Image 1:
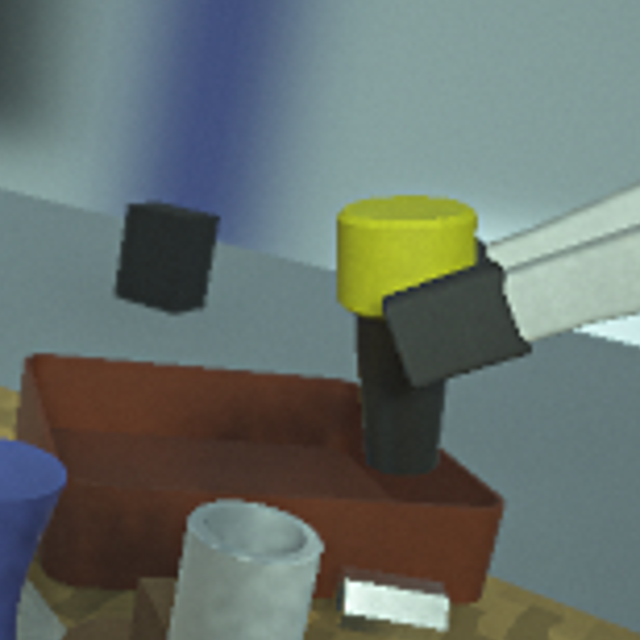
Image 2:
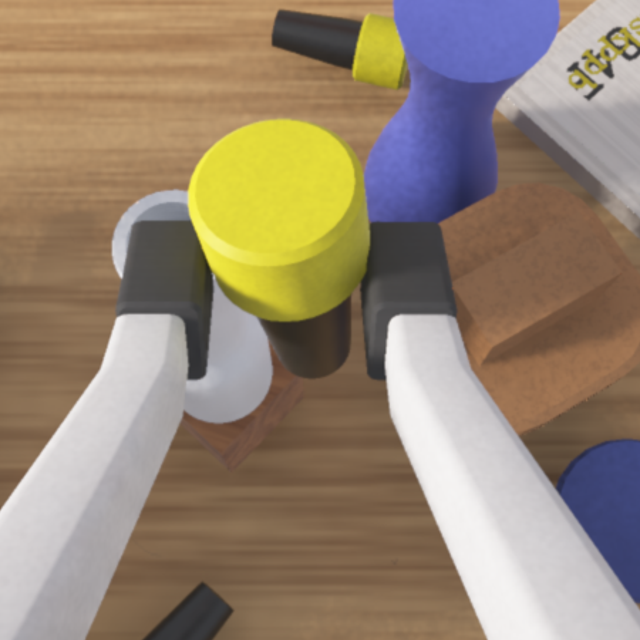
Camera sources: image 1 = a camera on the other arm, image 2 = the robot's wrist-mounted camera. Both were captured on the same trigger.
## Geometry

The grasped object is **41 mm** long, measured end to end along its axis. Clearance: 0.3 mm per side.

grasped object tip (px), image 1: (401, 460)
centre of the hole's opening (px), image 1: (255, 529)
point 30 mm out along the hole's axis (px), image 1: (293, 329)
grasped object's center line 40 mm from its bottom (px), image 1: (405, 212)
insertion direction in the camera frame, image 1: [-0.14, 0.96, 0.24]
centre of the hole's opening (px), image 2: (171, 244)
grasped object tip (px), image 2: (313, 344)
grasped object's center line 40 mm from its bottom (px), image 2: (275, 187)
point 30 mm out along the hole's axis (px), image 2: (139, 159)
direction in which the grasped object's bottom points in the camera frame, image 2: [0.11, 0.45, 0.89]
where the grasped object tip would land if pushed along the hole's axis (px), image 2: (313, 357)
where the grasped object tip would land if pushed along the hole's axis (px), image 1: (391, 502)

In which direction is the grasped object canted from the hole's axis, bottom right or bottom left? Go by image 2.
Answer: right

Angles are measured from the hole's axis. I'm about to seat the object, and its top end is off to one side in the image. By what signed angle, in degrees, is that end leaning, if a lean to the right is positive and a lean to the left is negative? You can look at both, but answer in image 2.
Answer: -4°

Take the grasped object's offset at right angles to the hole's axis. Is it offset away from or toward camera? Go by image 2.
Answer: Toward

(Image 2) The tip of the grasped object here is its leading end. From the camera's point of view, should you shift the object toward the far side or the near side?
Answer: The far side

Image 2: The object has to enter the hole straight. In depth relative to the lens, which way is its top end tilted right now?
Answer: Away from the lens

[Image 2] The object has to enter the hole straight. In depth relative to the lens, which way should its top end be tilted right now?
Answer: Toward the lens

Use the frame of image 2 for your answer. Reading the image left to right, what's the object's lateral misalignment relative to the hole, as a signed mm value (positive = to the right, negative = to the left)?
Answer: +17.9 mm
